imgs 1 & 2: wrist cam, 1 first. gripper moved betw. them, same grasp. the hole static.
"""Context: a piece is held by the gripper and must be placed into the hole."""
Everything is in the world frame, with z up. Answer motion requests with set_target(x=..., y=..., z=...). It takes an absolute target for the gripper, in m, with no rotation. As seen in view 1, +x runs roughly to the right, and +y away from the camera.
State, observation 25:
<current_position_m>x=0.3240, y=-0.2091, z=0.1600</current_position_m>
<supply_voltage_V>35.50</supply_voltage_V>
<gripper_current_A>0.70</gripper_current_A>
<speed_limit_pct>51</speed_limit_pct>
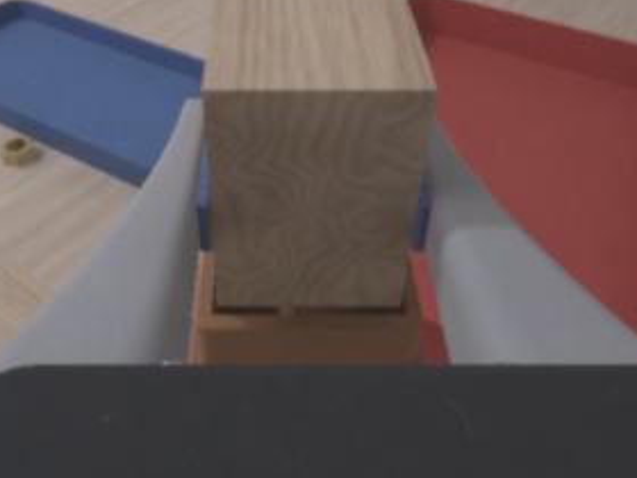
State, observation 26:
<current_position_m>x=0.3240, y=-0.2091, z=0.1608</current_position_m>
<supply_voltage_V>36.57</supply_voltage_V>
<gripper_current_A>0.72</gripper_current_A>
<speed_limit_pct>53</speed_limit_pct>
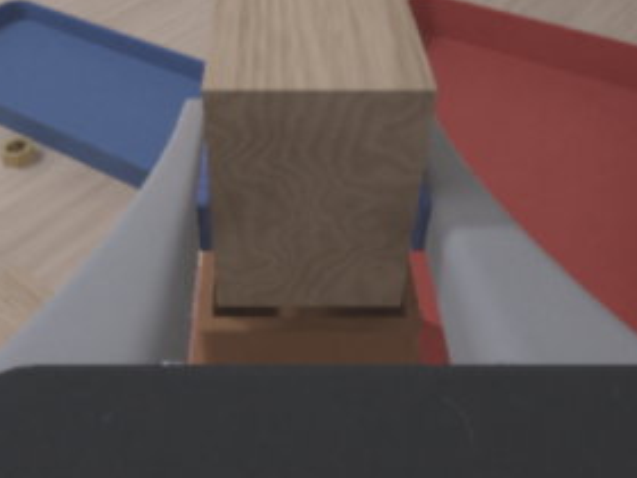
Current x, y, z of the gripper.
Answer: x=0.3240, y=-0.2091, z=0.1608
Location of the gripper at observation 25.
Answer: x=0.3240, y=-0.2091, z=0.1600
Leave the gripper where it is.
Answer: set_target(x=0.3240, y=-0.2091, z=0.1608)
